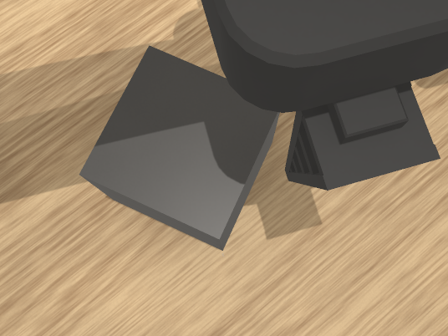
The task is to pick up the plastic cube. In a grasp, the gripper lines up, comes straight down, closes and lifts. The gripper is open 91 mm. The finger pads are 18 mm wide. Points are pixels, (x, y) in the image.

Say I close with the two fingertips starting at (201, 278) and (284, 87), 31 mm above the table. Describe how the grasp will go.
It's held firmly, and lifts cleanly.
